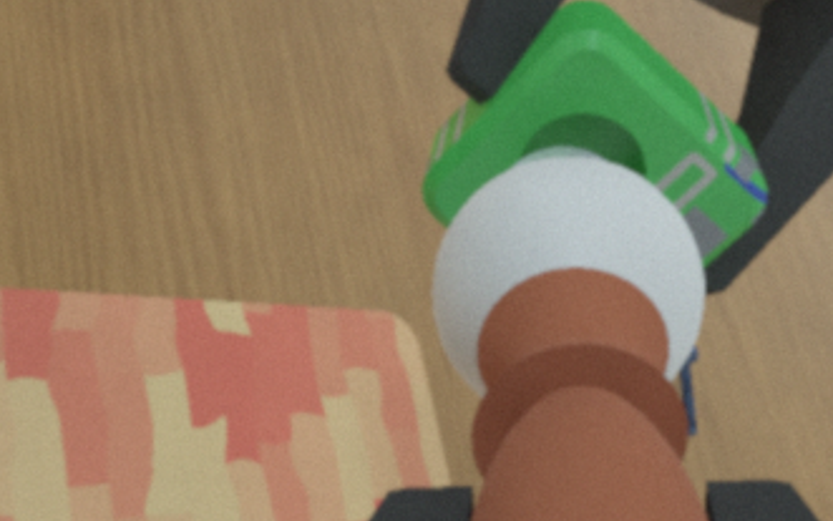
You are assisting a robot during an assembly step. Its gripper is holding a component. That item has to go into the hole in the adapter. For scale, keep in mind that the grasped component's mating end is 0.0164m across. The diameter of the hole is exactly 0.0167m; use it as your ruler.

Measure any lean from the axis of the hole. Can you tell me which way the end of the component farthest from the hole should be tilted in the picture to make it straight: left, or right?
Left
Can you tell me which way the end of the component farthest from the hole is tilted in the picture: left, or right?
Right
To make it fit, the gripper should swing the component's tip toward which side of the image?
Right
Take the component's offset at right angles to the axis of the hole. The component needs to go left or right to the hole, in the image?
Right
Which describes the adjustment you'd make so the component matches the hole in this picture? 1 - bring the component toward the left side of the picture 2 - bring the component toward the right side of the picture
2
